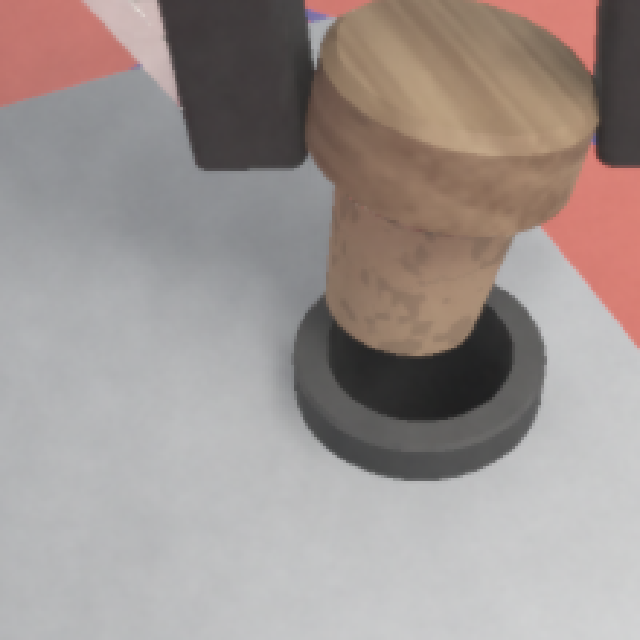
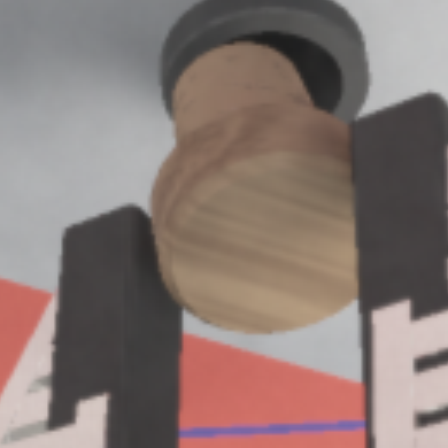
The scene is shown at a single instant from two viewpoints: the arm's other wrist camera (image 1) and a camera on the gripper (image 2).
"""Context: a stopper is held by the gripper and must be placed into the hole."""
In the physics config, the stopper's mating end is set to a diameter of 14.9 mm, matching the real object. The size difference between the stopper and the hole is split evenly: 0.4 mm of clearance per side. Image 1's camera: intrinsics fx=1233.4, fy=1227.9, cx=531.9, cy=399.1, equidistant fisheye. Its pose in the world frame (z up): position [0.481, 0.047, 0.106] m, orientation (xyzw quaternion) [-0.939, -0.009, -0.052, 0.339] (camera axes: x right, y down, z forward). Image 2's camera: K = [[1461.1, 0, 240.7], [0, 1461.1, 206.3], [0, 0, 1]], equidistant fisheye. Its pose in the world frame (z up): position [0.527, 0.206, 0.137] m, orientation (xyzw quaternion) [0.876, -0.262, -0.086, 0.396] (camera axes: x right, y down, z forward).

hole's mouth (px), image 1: (420, 348)
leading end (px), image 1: (401, 300)
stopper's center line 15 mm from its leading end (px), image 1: (439, 157)
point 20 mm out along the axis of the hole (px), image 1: (431, 163)
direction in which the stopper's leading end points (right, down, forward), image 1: [-0.26, 0.67, 0.69]
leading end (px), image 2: (237, 97)
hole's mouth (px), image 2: (266, 90)
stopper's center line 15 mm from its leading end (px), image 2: (262, 190)
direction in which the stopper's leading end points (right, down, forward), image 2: [-0.16, -0.63, 0.76]
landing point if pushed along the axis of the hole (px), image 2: (235, 80)
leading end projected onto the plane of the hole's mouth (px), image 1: (400, 321)

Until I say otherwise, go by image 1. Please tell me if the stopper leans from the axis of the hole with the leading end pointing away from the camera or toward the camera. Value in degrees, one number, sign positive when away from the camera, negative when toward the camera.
-4.0

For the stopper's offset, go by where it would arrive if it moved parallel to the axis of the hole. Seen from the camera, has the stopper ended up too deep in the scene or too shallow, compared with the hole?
Too deep

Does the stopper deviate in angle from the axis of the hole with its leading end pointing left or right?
left

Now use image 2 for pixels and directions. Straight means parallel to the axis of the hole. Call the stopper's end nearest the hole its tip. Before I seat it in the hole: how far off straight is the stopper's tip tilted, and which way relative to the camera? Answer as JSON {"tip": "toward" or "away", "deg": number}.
{"tip": "away", "deg": 7.9}

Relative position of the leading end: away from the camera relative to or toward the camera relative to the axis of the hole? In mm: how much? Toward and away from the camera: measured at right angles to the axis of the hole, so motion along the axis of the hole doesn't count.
1.7 mm toward

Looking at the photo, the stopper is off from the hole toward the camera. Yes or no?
Yes
